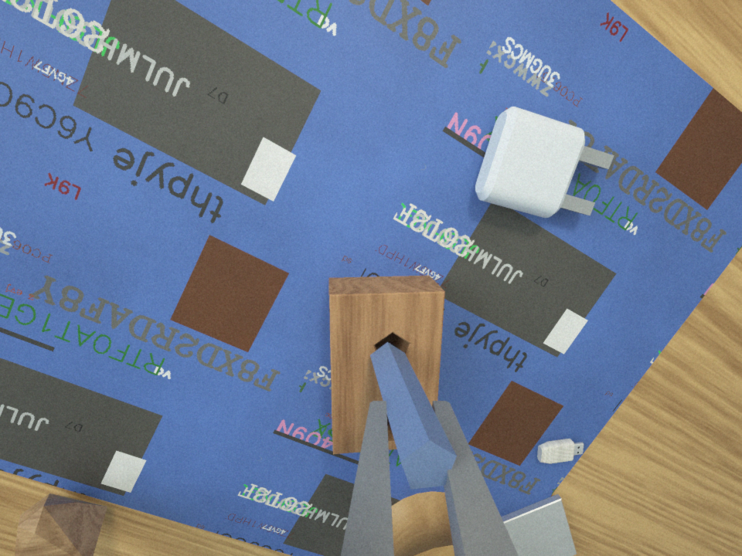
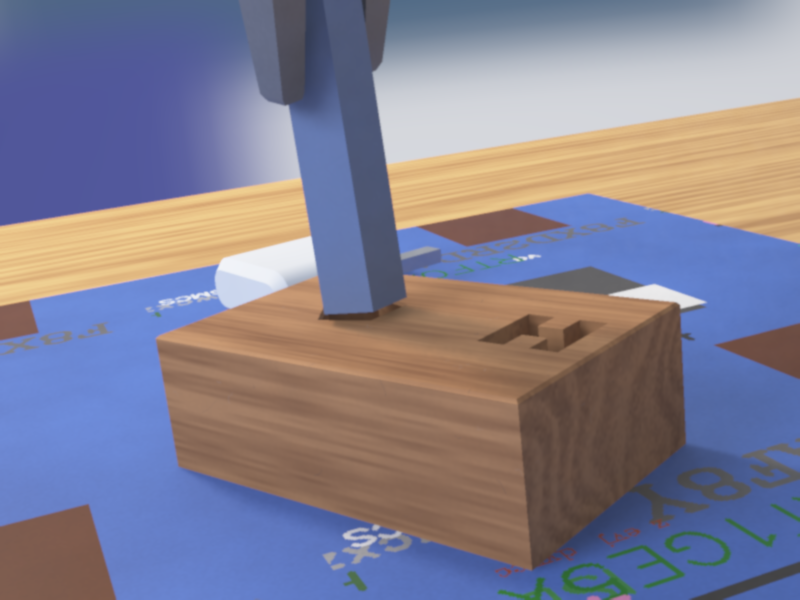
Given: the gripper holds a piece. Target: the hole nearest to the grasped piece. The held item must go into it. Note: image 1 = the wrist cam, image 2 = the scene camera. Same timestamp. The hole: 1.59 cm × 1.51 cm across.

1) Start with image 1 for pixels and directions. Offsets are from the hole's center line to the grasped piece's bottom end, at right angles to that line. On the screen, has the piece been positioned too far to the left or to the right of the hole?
It has been positioned too far to the left.
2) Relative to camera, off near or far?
Far
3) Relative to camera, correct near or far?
Near
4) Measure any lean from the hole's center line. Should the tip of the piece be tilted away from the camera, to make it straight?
No
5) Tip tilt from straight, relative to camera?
3° away from the camera.
